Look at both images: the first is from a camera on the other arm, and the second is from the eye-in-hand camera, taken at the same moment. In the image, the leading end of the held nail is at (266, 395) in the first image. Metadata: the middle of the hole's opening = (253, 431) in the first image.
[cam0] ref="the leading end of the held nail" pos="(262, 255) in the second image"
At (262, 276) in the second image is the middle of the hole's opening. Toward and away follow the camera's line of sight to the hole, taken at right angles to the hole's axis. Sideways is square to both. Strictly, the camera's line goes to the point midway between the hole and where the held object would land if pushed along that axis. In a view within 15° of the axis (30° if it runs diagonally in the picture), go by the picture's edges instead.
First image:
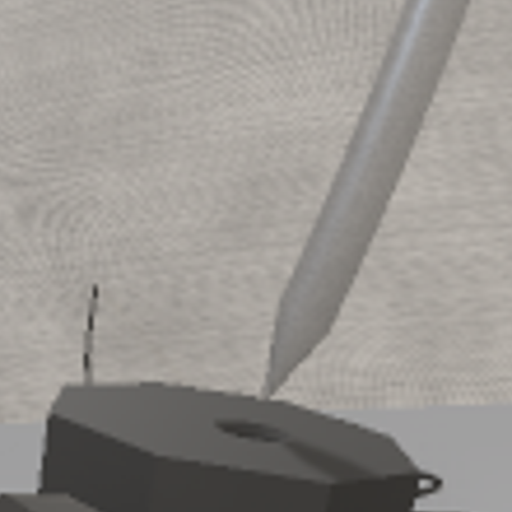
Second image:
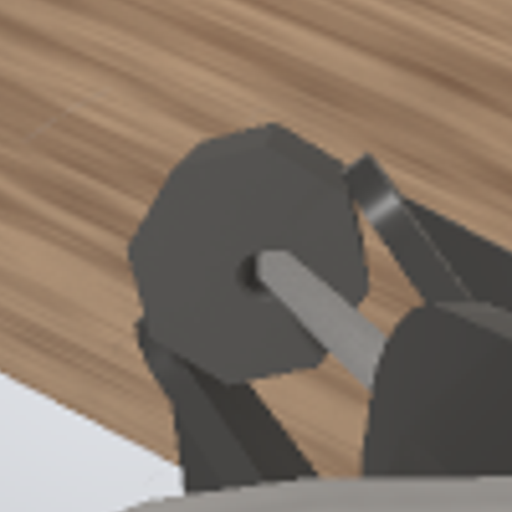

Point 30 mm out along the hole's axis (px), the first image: (296, 48)
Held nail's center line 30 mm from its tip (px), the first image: (416, 55)
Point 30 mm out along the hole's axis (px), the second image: (245, 342)
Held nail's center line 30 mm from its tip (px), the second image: (336, 324)
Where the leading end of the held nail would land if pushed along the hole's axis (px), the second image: (263, 251)
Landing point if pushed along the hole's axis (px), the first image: (261, 424)
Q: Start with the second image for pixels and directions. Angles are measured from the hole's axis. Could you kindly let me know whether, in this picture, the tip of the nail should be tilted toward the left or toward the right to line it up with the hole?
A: The tip should be tilted toward the right.
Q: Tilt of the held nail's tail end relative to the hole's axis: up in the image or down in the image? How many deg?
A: Down, 0.9°
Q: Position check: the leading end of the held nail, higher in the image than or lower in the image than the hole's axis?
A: Higher
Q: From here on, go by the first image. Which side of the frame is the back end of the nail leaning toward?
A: Right
